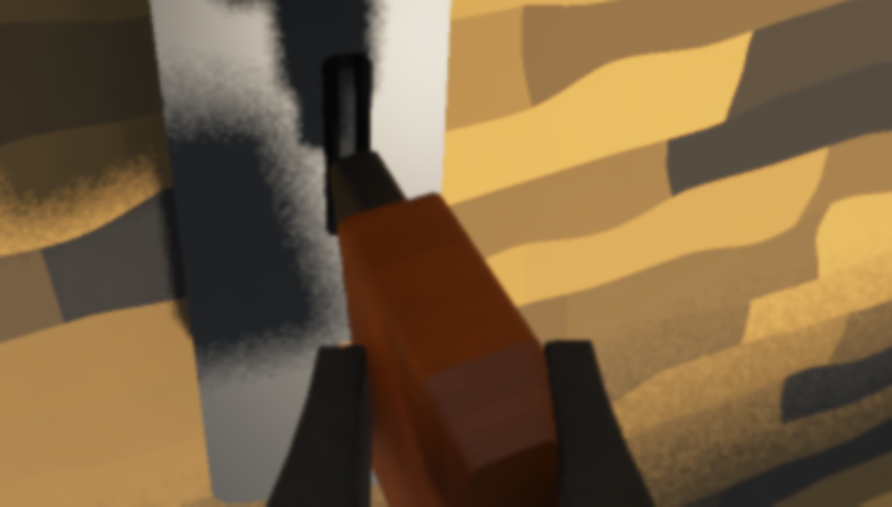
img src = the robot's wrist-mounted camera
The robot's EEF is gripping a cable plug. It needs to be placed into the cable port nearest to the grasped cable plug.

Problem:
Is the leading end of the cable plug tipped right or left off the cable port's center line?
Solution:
left
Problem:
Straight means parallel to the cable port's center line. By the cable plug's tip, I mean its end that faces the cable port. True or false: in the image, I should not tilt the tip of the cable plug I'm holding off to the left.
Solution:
True
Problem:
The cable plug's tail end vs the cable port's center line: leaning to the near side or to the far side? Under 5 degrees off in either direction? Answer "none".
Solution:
near side
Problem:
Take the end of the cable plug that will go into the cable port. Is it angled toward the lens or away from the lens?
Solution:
Away from the lens
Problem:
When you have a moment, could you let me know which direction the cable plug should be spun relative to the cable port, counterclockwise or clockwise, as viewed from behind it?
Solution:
Clockwise
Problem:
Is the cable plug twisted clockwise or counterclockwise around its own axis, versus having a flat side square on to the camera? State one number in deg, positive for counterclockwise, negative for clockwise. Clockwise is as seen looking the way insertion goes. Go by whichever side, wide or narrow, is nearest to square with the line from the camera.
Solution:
-17
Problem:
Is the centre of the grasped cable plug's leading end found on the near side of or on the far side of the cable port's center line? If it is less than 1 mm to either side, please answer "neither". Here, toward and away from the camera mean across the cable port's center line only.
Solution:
neither
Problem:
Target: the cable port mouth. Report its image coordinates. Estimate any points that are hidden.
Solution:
(347, 149)
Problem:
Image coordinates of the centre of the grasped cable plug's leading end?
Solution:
(365, 262)
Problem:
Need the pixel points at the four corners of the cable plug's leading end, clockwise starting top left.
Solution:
(327, 159), (379, 144), (400, 354), (353, 370)
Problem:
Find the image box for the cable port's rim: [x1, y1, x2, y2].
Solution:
[321, 53, 372, 235]
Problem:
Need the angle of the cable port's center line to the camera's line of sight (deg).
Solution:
43 degrees
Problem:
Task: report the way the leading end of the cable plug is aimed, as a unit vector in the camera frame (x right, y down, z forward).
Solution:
[-0.37, -0.40, 0.84]
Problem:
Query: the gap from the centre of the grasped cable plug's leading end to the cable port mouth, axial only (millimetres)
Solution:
18.7 mm
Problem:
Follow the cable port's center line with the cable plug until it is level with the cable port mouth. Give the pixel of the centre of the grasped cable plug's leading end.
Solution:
(347, 149)
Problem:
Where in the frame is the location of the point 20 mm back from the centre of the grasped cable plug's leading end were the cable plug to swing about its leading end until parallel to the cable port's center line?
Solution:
(389, 413)
